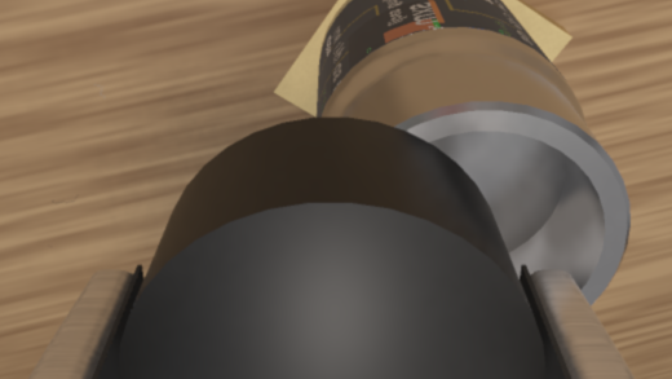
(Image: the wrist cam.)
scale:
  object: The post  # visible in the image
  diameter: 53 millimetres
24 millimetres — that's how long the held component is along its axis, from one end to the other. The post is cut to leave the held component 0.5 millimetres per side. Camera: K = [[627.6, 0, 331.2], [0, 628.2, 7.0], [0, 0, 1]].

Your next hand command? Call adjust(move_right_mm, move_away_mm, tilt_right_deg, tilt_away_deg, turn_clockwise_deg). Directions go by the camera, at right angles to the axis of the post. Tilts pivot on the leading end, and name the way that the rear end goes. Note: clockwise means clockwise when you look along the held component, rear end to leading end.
adjust(25.3, -0.3, 0, 2, 0)
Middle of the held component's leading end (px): (332, 269)
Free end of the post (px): (477, 242)
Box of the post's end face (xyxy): [329, 110, 626, 355]
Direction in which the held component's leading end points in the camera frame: [0.01, -0.29, 0.96]
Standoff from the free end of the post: 1 mm
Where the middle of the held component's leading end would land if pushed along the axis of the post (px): (332, 263)
